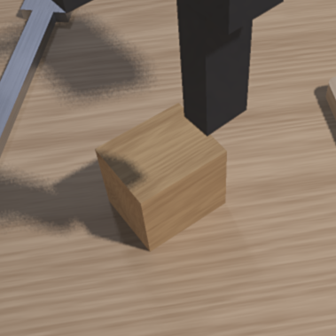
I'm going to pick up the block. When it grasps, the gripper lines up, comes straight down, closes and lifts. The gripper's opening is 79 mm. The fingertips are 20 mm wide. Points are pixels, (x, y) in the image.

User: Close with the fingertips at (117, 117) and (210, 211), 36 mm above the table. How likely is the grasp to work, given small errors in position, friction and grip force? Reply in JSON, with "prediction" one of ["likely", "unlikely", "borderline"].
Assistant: {"prediction": "likely"}
